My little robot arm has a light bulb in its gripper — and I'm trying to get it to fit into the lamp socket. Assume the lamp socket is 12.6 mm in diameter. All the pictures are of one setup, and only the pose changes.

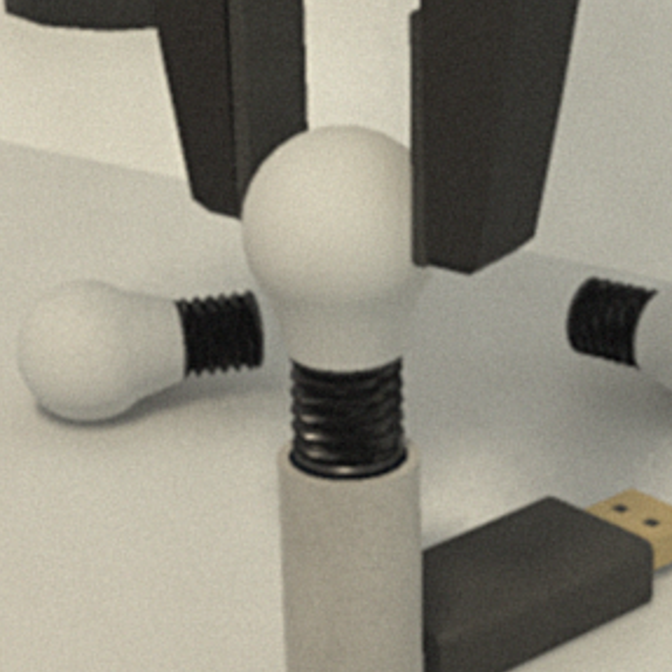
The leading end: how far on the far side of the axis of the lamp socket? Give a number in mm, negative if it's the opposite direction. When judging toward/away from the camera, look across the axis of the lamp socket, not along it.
0.0
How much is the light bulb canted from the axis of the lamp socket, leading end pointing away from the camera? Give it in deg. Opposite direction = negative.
0
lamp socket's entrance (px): (348, 455)
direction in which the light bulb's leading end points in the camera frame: [0.02, 0.89, 0.46]

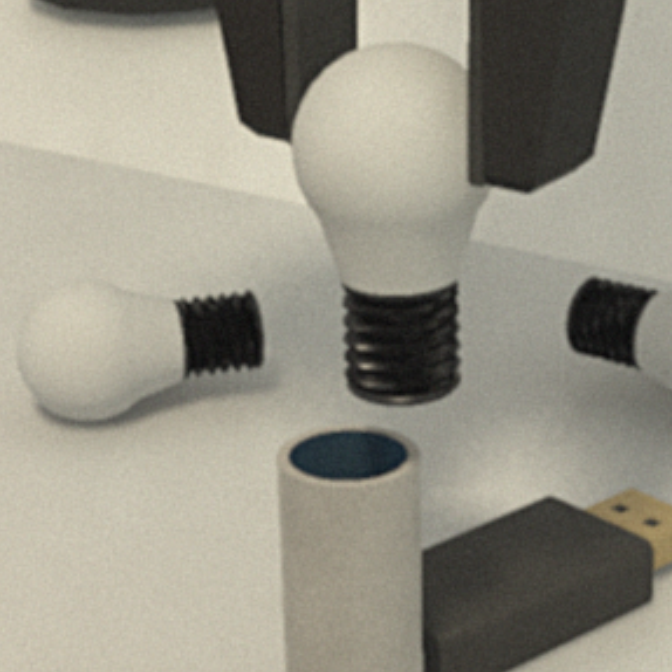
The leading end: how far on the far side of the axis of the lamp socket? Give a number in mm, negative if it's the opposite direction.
-2.6
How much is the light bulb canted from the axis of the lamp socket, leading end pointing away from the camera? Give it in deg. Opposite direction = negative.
-1
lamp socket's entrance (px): (348, 455)
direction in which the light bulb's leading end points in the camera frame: [0.04, 0.90, 0.44]

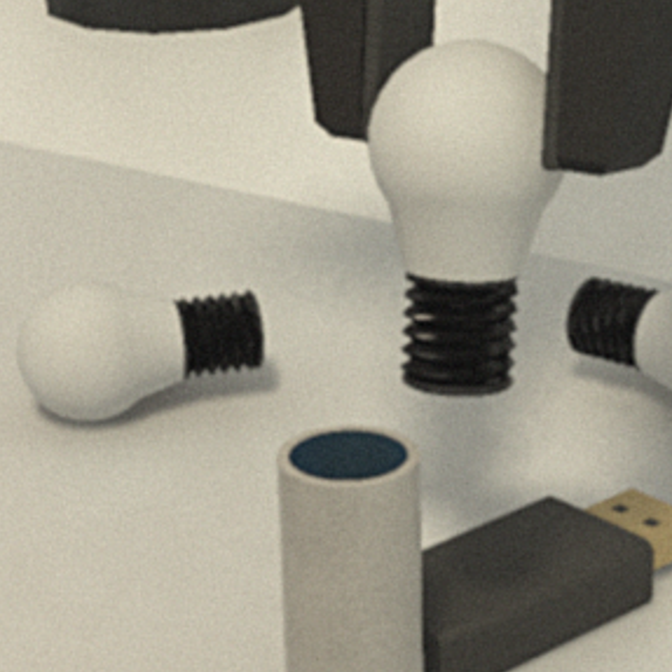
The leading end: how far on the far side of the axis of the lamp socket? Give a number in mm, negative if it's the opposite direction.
1.3
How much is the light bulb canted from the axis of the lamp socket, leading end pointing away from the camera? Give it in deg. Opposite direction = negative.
-9
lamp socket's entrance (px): (348, 455)
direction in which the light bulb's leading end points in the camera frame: [-0.03, 0.95, 0.31]
